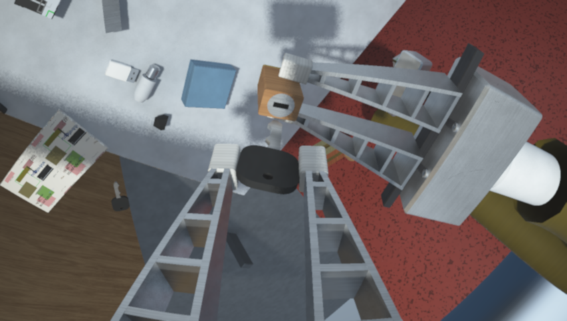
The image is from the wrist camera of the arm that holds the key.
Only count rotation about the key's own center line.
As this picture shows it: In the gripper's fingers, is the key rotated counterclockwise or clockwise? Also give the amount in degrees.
13 degrees clockwise
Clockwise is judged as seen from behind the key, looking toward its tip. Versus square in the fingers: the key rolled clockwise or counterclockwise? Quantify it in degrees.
13 degrees clockwise
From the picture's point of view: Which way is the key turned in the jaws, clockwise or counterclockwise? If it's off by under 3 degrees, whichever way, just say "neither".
clockwise
